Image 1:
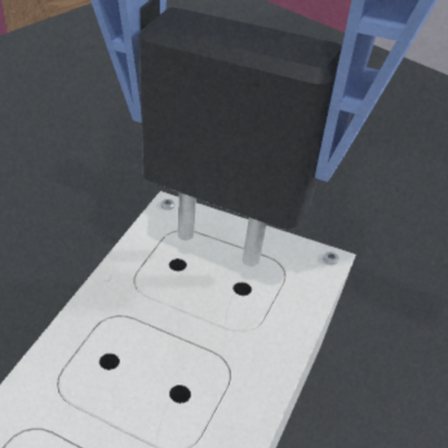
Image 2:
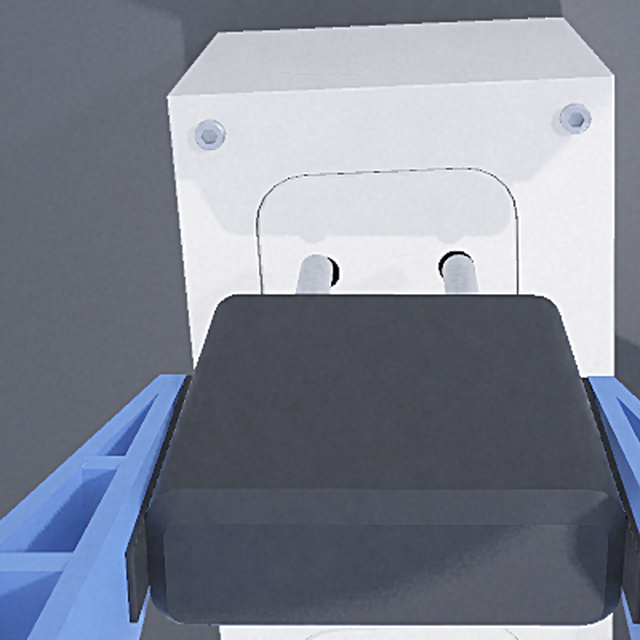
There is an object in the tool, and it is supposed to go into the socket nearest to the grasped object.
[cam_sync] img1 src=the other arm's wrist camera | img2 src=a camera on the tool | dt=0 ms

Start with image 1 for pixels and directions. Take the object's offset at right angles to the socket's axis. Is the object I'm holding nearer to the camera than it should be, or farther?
It's farther than it should be.

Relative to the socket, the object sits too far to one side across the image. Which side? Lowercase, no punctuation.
right

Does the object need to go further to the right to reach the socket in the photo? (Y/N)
N

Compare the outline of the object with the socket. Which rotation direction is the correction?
Counterclockwise

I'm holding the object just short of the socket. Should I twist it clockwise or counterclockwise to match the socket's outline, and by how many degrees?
Counterclockwise, 3.0 degrees.

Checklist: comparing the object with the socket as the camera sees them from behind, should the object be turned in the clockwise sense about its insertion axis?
No
